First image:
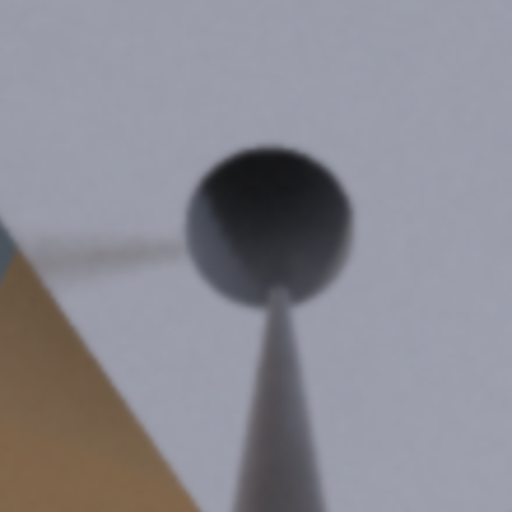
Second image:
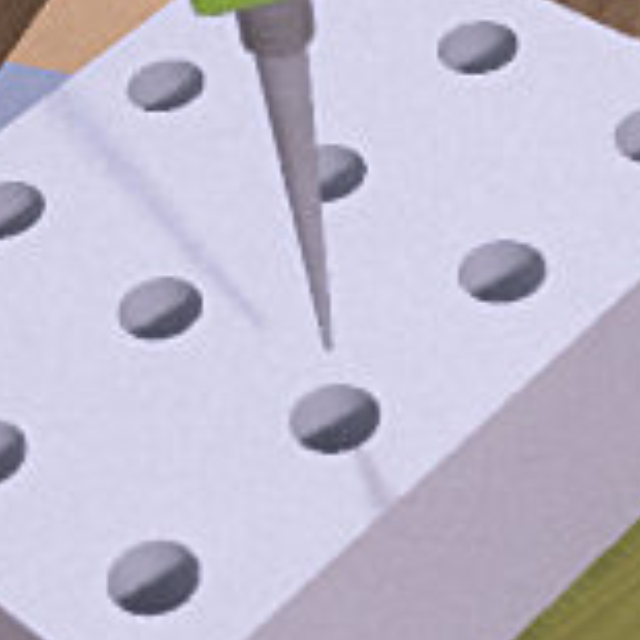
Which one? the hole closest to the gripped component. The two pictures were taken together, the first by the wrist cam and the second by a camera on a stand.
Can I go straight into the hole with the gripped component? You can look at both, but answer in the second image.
Yes. It's lined up and straight, so slide it straight in.
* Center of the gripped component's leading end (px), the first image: x=279, y=295
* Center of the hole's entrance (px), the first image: x=269, y=228
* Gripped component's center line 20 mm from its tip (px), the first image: x=279, y=412
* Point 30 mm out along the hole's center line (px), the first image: x=267, y=389
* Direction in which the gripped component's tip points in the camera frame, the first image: [0.00, -0.19, 0.98]
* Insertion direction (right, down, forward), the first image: [0.00, -0.19, 0.98]
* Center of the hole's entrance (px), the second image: x=334, y=418
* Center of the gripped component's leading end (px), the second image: x=328, y=347
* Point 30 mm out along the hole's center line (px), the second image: x=304, y=235
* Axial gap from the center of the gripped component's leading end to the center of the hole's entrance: 0.0115 m
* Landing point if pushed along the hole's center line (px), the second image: x=339, y=413
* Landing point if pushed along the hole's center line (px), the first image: x=279, y=239
